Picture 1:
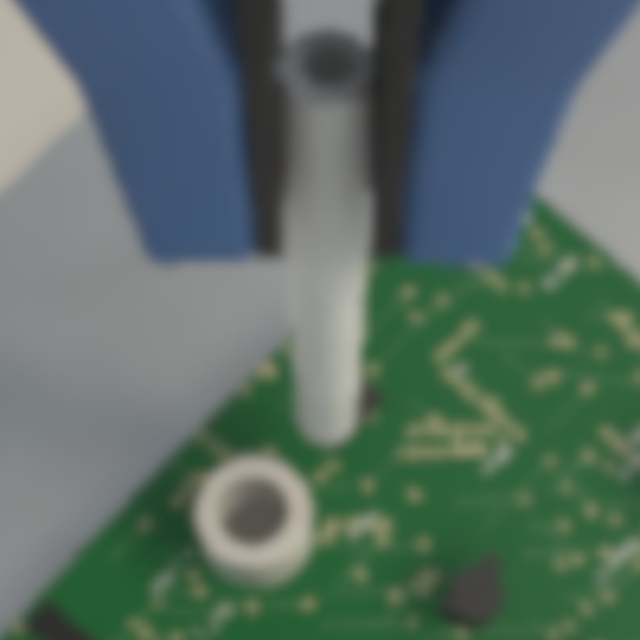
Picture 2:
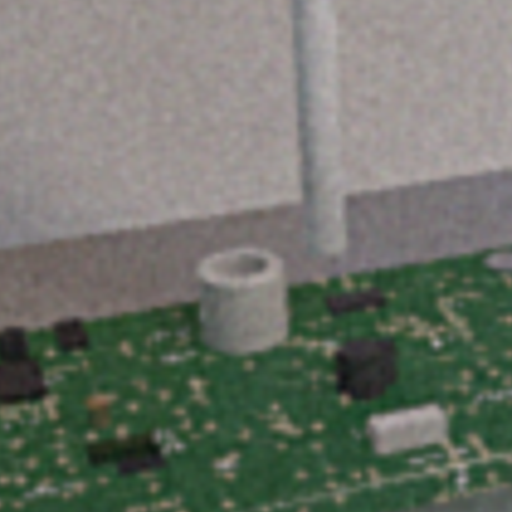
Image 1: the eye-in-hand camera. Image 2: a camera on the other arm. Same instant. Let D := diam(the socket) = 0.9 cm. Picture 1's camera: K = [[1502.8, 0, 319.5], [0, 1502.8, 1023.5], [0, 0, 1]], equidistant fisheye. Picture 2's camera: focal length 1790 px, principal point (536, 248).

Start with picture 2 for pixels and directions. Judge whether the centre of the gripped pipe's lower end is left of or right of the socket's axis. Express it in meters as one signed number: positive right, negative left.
0.0139
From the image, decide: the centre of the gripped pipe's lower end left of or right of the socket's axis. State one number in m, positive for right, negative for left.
0.0139
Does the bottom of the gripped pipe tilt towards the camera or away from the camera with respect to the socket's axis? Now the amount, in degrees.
0°
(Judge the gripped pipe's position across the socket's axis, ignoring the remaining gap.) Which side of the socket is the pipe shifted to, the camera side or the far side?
The far side, 5.2 mm.
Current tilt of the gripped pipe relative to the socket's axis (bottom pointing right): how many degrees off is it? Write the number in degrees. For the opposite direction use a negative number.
0
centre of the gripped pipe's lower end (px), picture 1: (326, 417)
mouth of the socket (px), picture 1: (252, 511)
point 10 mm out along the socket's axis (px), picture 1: (248, 489)
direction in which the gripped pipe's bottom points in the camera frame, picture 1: [0.00, -0.09, 1.00]
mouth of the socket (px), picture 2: (240, 265)
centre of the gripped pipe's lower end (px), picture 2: (325, 246)
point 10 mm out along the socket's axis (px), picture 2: (236, 208)
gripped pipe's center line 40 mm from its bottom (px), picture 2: (313, 12)
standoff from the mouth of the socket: 0.0001 m
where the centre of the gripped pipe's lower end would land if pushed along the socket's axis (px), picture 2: (325, 247)
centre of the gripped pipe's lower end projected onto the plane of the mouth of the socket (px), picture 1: (326, 418)
